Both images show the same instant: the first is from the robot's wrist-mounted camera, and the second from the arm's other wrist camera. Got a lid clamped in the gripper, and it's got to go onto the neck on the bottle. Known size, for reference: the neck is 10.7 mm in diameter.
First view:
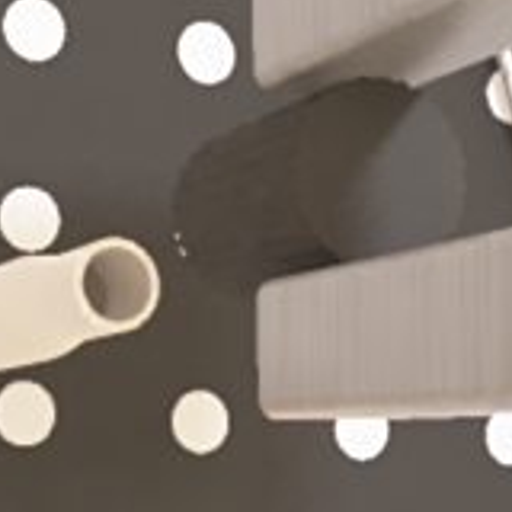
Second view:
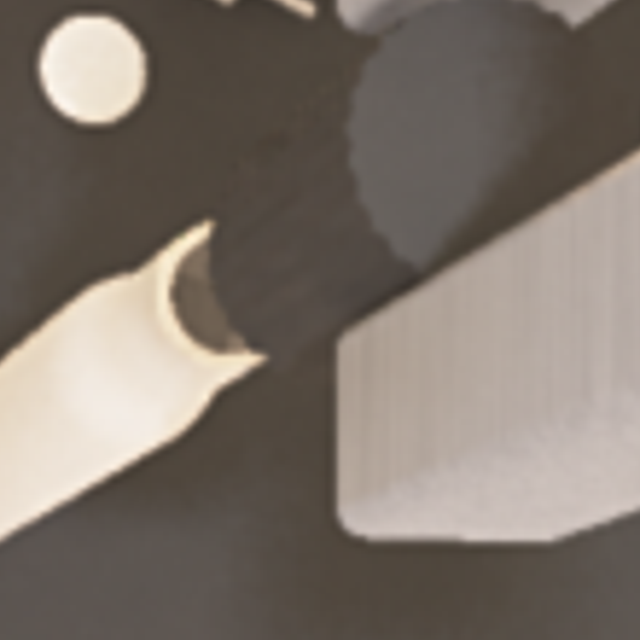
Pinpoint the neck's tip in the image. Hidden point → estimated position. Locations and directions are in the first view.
(117, 284)

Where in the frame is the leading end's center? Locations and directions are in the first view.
(249, 214)

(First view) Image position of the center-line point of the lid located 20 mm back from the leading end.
(357, 181)

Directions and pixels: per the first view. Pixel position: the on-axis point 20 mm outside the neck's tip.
(196, 260)

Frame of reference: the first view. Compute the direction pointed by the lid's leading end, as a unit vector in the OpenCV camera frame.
[-0.34, 0.04, 0.94]

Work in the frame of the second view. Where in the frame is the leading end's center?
(333, 254)

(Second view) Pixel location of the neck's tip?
(227, 295)

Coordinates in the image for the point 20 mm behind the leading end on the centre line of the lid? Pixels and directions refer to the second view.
(463, 164)

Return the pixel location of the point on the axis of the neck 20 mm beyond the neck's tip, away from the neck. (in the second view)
(322, 228)

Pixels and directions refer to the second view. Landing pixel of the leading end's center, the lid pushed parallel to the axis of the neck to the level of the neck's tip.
(200, 343)

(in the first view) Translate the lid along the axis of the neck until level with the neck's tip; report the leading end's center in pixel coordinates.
(132, 253)

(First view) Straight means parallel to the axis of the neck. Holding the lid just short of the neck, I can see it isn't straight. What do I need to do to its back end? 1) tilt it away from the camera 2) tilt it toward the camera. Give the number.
1

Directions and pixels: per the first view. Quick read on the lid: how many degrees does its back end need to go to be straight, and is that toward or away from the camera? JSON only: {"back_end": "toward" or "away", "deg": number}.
{"back_end": "away", "deg": 2}

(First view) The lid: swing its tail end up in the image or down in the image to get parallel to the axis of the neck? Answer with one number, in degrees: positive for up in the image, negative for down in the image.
+1

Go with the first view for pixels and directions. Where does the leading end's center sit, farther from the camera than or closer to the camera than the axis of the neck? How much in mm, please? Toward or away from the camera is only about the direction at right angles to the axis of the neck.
Farther, 3.0 mm

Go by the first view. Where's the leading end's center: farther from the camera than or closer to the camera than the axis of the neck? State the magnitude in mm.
Farther, 3.0 mm
